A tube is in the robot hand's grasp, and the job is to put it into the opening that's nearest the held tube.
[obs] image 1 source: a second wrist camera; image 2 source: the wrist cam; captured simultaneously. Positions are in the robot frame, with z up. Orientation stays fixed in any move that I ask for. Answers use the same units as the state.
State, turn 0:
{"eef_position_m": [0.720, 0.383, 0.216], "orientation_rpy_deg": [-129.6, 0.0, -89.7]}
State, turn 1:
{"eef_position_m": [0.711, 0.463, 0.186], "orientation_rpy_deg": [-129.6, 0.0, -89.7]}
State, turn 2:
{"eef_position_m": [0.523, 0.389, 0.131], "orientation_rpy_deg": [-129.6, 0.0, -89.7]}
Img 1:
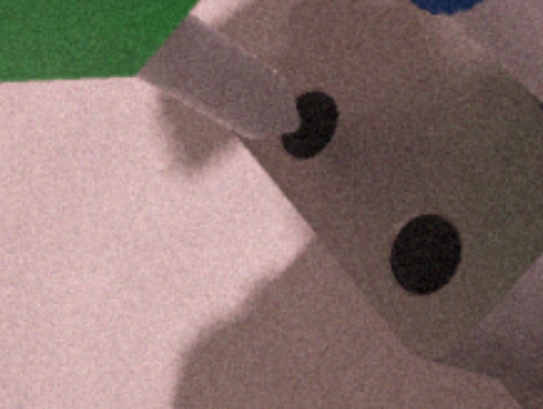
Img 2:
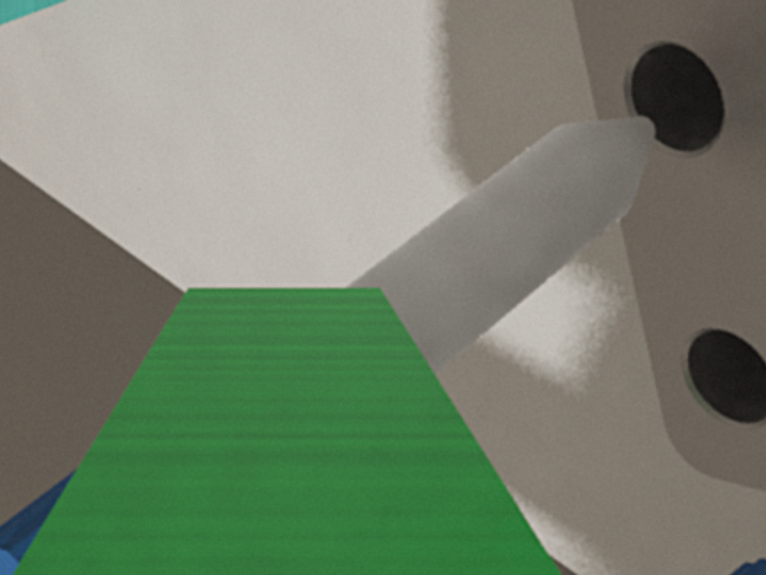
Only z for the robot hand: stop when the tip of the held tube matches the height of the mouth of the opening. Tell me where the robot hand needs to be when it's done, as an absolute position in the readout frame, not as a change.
[0.523, 0.389, 0.126]
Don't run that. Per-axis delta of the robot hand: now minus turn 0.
[-0.197, 0.006, -0.085]
